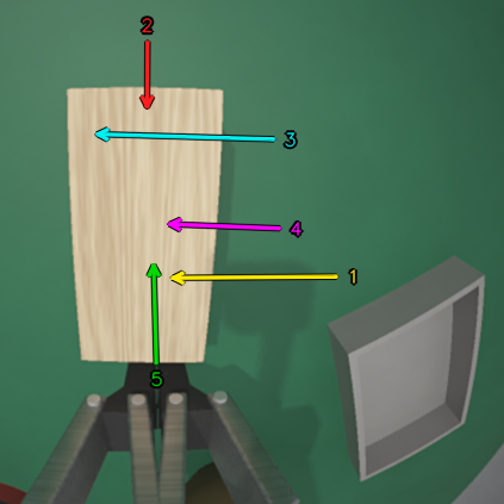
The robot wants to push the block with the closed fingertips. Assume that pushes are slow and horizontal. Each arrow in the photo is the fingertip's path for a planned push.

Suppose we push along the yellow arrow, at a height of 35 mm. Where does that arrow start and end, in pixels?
From (336, 276) to (173, 277)

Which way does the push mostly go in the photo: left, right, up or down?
left

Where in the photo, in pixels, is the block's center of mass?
(144, 221)

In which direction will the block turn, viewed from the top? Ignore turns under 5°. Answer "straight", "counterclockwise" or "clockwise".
clockwise
